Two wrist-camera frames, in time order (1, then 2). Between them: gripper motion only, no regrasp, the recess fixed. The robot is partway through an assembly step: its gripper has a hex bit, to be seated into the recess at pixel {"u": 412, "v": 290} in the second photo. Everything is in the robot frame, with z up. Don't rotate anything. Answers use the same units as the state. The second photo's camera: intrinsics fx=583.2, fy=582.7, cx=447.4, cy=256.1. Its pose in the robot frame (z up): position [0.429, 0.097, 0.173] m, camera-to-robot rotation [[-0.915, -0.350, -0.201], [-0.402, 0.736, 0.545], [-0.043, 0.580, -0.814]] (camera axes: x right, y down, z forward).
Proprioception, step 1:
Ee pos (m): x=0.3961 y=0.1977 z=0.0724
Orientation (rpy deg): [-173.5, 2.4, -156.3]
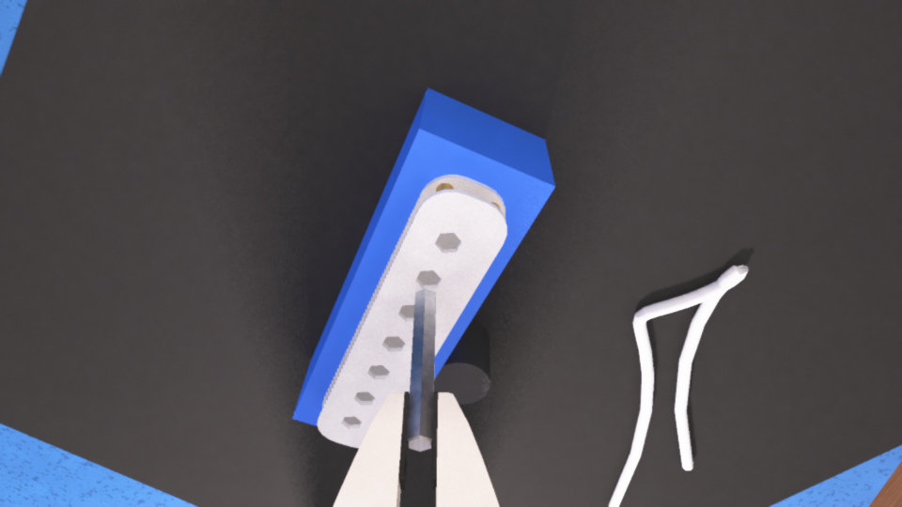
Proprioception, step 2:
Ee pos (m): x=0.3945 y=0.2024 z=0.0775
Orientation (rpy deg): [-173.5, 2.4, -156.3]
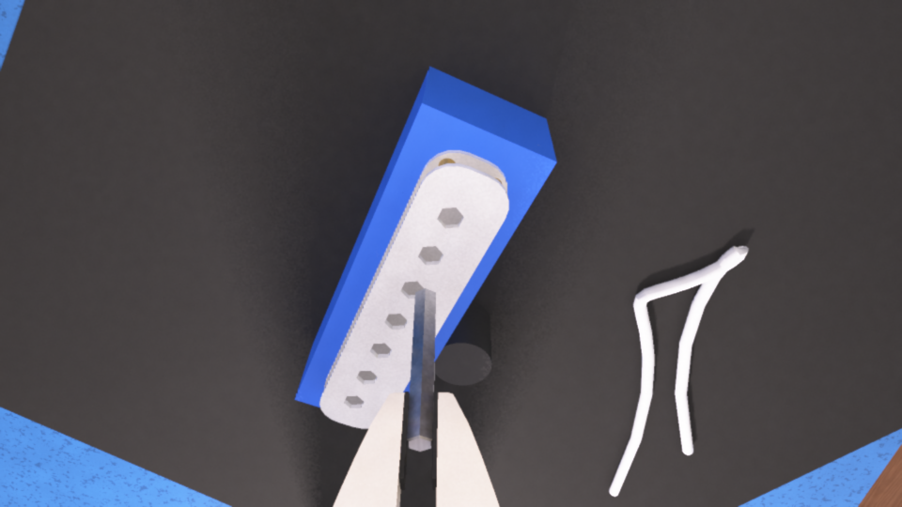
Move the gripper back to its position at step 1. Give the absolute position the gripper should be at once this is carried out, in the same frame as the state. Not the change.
x=0.3961 y=0.1977 z=0.0724
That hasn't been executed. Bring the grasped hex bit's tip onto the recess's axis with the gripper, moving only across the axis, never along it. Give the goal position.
x=0.3969 y=0.2086 z=0.0775
